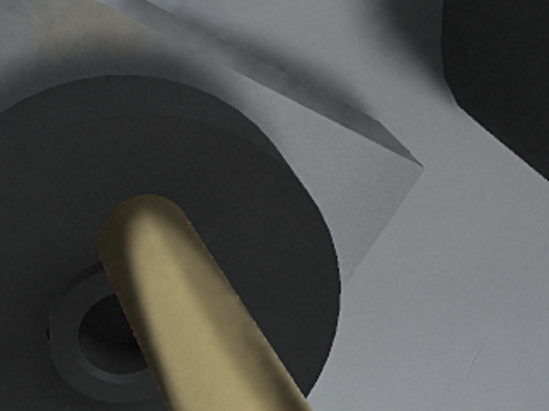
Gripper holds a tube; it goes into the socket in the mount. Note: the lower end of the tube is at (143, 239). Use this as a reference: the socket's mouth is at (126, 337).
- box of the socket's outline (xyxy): [79, 294, 172, 377]
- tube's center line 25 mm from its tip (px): (179, 304)
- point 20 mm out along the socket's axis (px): (141, 392)
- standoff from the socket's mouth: 8.1 mm
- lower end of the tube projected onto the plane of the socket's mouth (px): (136, 220)
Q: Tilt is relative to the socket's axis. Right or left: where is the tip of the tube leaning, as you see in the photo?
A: left
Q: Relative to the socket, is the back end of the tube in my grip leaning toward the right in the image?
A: Yes
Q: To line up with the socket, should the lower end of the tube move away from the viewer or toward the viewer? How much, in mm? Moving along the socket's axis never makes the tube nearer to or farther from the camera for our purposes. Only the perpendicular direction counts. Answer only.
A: 21.8 mm away
